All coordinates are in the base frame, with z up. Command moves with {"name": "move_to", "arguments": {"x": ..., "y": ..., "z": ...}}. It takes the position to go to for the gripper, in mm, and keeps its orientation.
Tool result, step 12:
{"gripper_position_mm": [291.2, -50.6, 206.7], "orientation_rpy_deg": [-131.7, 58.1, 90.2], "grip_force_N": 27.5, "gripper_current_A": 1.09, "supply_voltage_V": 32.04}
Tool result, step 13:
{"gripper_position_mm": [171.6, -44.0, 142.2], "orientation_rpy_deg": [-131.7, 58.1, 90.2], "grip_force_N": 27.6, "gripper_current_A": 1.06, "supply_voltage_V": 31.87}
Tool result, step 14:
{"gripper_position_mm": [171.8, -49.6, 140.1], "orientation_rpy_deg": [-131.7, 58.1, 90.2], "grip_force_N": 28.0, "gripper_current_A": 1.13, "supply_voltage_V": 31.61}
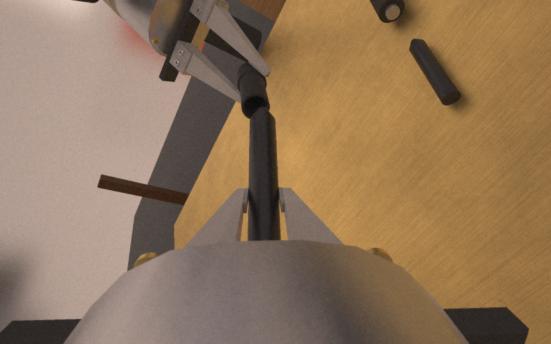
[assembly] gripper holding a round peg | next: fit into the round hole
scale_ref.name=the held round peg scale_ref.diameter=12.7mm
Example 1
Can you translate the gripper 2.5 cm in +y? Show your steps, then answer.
Now at [171.8, -49.6, 140.1]
Move by [0.0, 25.0, 0.0]
x: 171.8 + 0.0 = 171.8
y: -49.6 + 25.0 = -24.6
z: 140.1 + 0.0 = 140.1
Answer: {"name": "move_to", "arguments": {"x": 171.8, "y": -24.6, "z": 140.1}}

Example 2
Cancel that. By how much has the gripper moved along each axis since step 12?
[-119.4, 1.0, -66.6]
